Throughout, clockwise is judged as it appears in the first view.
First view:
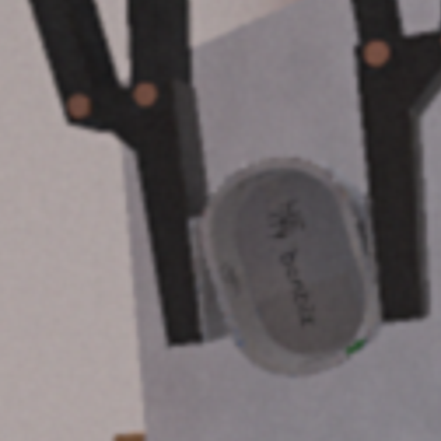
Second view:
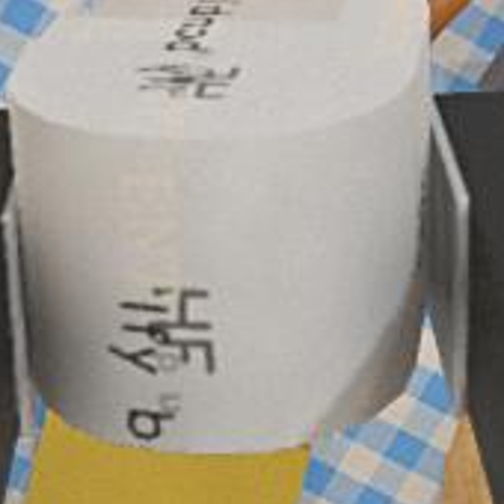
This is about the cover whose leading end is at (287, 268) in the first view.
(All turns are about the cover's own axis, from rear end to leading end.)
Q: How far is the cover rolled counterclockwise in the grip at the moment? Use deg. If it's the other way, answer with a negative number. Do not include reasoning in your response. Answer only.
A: +11
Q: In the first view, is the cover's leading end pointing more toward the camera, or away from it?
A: toward
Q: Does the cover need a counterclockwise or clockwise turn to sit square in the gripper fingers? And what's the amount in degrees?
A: clockwise, 11°
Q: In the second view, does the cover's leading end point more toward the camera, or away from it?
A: away
